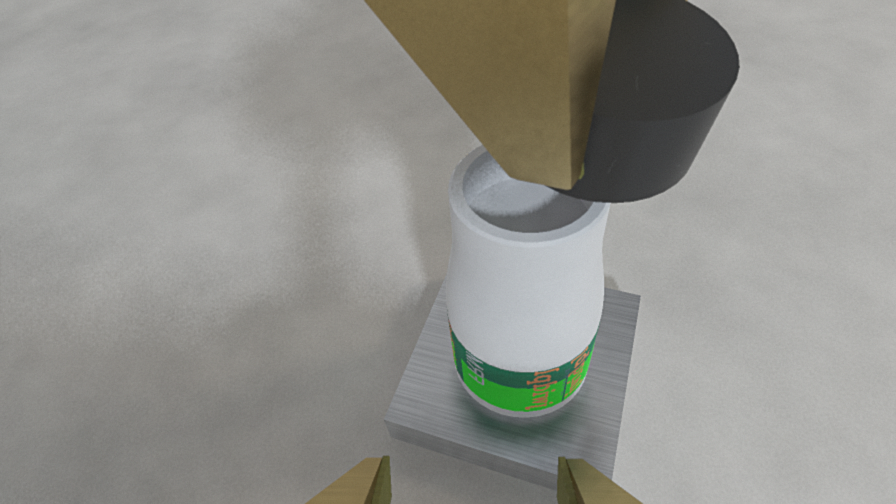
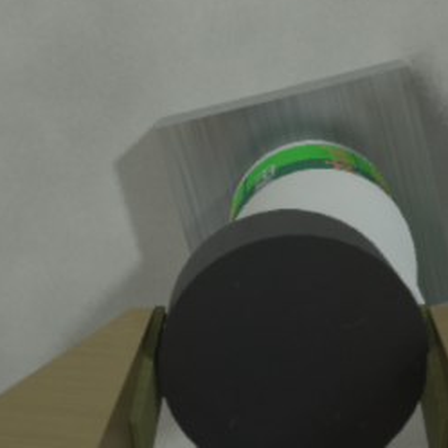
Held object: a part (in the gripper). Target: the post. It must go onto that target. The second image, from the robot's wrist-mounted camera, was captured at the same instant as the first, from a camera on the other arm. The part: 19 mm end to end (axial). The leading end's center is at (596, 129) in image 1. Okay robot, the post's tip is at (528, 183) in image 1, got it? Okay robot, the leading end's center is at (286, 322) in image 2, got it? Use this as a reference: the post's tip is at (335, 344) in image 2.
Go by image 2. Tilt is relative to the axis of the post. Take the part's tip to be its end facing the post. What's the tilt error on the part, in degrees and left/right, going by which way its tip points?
2.8° left
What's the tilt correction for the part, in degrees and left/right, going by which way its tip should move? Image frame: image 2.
2.8° right
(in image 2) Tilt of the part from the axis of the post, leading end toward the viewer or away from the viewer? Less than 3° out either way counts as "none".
Away
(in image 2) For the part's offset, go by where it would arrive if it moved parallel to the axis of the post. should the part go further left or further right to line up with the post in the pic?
further right
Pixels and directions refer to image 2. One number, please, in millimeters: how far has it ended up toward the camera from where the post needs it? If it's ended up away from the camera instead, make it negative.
+10.4 mm
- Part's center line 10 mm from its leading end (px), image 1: (609, 87)
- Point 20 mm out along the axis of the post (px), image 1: (532, 99)
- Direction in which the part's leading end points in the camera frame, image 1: [-0.01, 0.57, 0.82]
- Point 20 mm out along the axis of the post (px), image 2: (346, 401)
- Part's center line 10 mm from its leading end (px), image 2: (291, 343)
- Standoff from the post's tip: 10.8 mm
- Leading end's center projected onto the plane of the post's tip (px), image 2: (284, 295)
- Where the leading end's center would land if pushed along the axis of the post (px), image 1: (589, 172)
